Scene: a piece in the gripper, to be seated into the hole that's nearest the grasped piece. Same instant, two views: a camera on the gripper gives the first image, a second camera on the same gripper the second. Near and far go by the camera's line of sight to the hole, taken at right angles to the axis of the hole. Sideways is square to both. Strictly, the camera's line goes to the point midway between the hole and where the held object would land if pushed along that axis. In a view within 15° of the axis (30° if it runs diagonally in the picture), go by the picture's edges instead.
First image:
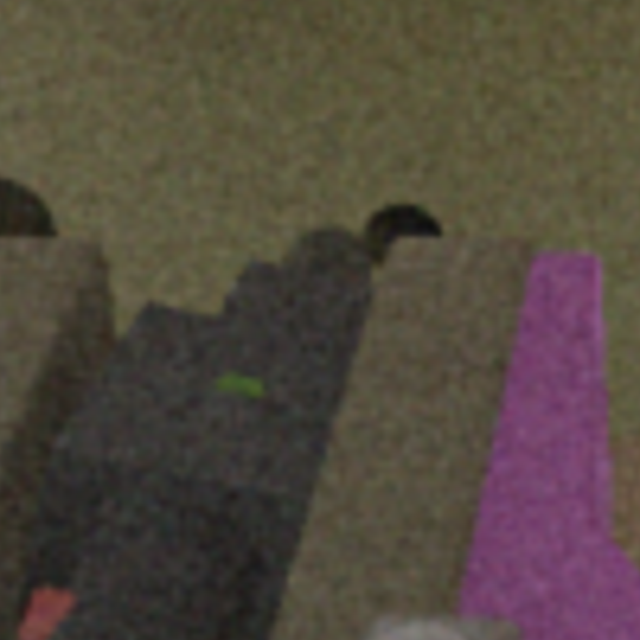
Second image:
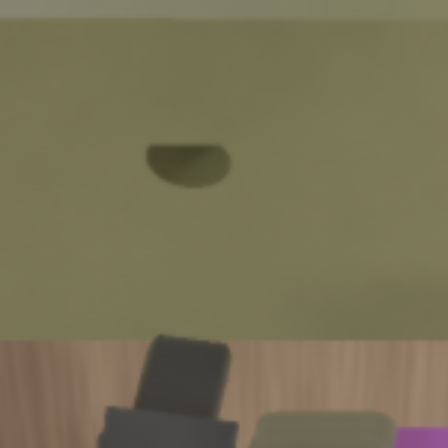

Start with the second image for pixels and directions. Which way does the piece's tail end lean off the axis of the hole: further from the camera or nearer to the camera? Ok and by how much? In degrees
0 degrees

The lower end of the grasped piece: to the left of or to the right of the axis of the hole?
right

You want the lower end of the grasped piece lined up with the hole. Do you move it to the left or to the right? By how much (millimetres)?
left, 3 mm

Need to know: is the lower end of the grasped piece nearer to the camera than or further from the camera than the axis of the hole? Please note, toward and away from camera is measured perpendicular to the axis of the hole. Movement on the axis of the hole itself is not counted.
further

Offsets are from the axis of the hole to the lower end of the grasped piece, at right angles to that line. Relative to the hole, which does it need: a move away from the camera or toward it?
toward

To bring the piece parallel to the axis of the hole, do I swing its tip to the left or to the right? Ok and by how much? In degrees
0 degrees

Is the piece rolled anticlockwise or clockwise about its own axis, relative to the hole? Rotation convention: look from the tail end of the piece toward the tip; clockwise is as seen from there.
clockwise

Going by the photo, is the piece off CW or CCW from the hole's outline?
It's off 13° CW.

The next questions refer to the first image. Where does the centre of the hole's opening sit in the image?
[403, 242]

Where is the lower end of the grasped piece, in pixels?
[329, 264]

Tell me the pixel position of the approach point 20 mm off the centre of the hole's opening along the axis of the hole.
[326, 412]

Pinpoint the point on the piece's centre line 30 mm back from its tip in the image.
[171, 574]

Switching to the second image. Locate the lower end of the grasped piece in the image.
[190, 352]

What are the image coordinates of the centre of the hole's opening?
[188, 160]

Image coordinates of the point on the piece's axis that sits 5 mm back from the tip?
[173, 424]

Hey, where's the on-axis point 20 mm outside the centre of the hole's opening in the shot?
[115, 437]

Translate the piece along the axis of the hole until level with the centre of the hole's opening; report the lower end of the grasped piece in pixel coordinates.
[226, 204]

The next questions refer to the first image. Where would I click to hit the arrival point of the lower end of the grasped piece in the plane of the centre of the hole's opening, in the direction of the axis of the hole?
[373, 179]
